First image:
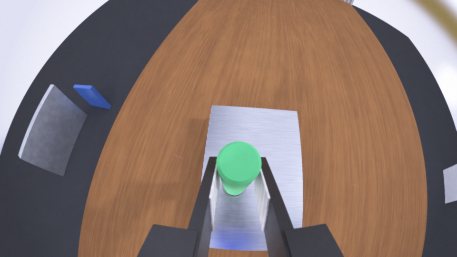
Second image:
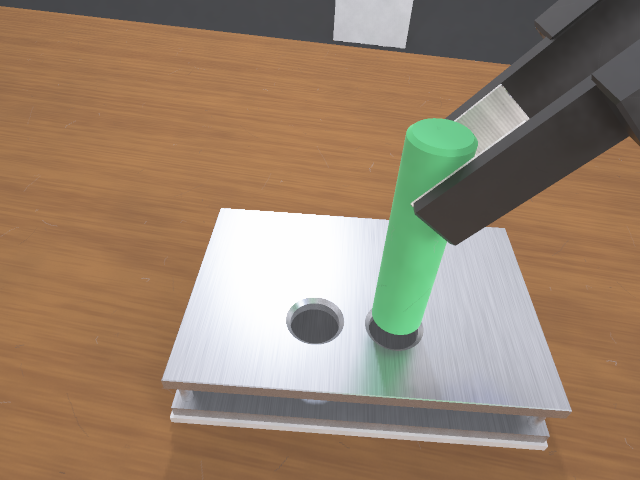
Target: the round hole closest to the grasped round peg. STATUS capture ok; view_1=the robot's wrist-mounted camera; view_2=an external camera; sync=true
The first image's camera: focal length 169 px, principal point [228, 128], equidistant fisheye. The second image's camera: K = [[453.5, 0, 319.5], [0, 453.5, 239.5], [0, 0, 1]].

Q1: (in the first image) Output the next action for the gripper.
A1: It's lined up and straight, so slide it straight in.
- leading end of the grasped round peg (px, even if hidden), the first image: [234, 184]
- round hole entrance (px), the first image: [234, 185]
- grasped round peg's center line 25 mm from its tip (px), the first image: [235, 180]
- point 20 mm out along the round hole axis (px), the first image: [234, 182]
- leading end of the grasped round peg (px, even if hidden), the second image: [396, 316]
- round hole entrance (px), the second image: [394, 325]
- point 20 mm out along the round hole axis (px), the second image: [401, 296]
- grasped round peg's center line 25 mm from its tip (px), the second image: [406, 277]
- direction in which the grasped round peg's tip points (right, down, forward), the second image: [-0.04, 0.73, 0.68]
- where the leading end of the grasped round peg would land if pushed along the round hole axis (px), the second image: [393, 325]
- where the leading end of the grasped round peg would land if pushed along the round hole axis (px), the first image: [234, 185]
